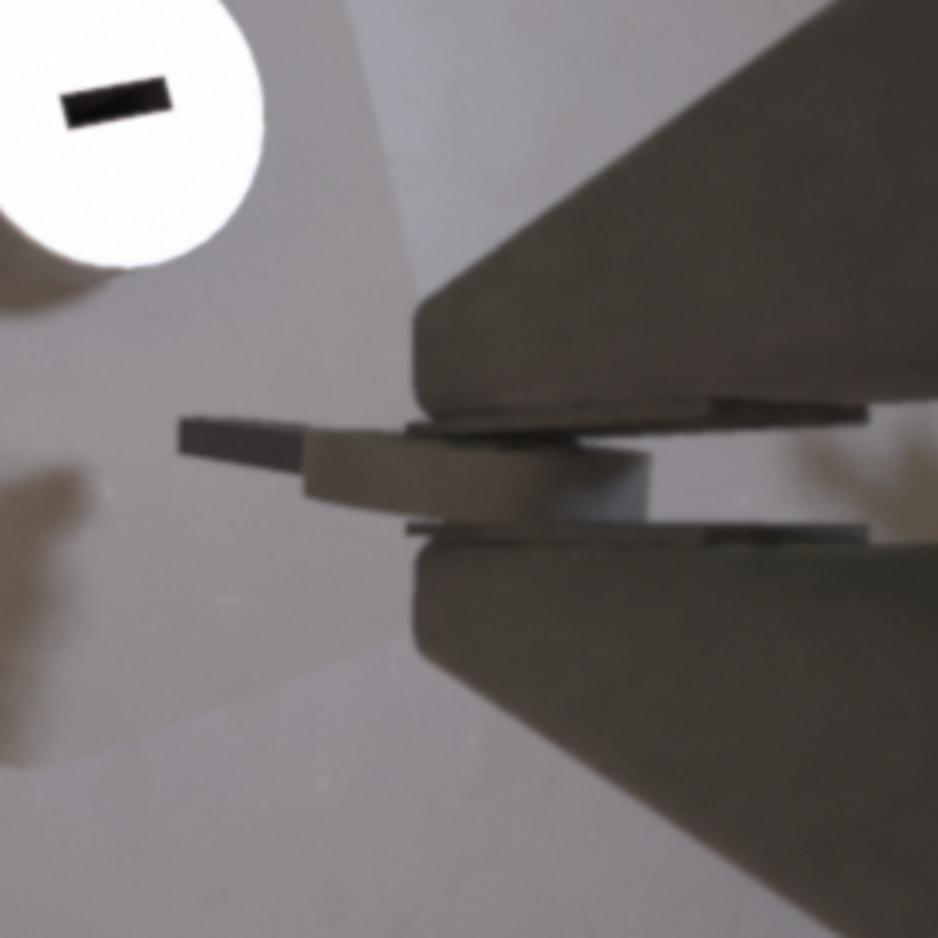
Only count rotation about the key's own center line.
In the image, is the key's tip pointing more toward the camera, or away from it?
away
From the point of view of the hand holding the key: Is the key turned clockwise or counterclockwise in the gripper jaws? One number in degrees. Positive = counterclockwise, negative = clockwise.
0
